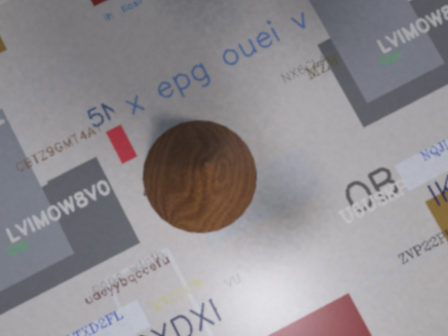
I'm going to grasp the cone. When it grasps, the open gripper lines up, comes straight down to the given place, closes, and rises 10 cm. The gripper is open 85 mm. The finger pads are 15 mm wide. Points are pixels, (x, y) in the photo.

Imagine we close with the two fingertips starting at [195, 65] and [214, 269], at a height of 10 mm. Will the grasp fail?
Yes
